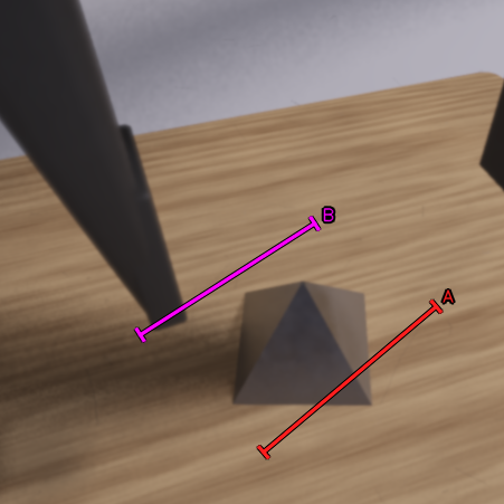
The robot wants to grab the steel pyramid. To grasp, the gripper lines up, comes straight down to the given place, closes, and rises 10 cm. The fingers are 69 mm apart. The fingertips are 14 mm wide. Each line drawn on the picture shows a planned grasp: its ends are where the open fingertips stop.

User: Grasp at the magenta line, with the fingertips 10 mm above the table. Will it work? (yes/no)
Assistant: no
